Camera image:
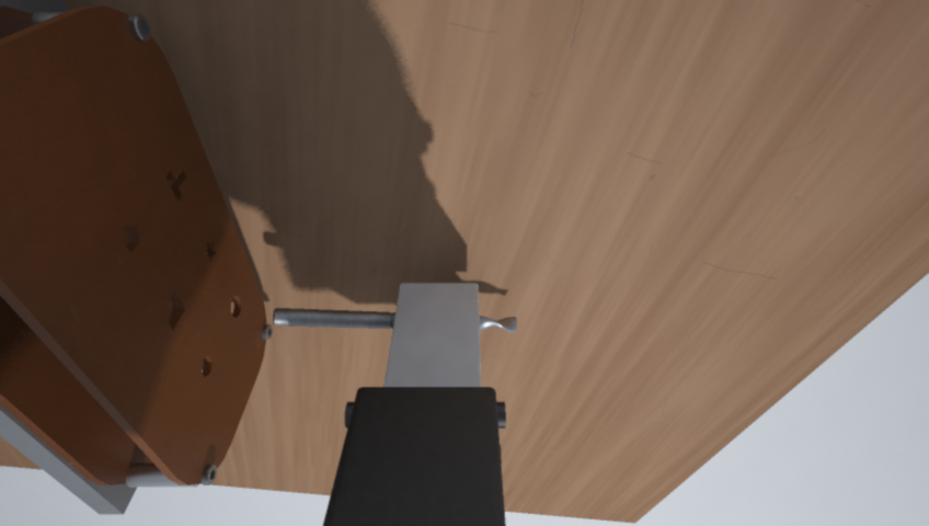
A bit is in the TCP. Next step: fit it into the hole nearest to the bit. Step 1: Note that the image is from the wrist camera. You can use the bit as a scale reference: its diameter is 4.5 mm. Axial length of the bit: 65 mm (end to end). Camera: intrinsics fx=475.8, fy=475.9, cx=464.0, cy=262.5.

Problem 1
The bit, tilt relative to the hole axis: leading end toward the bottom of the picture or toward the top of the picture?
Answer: up
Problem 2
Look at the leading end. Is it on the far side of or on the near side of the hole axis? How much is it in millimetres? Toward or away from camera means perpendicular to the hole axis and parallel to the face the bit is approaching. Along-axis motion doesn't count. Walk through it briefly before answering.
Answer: Leading end at [273, 316], hole at [236, 306]
Gap along the axis ≈ 10.2 mm
Pushed straight in, it lands at [232, 316]
Its miss has a component of 3.3 px to the near side
Scale that way ≈ 1.92 px/mm
Offset = 3.3 / 1.92 = 1.7 mm
Answer: 1.7 mm to the near side
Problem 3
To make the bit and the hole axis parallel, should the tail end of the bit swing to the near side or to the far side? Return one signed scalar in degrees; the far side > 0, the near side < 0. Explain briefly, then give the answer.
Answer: If it were straight, the bit would be seen about 68° from end-on
It's seen about 86° from end-on
Its tail end leans 86 - 68 = 18° to the far side, so its leading end points to the near side
Answer: -18
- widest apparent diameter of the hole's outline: 22 px
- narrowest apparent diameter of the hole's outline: 10 px
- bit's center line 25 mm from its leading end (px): [374, 320]
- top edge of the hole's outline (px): [236, 295]
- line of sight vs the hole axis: 64 degrees
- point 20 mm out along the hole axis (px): [315, 306]
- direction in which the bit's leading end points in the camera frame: [-0.95, -0.07, -0.29]
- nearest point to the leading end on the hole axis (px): [276, 306]
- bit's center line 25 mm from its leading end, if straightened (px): [373, 316]
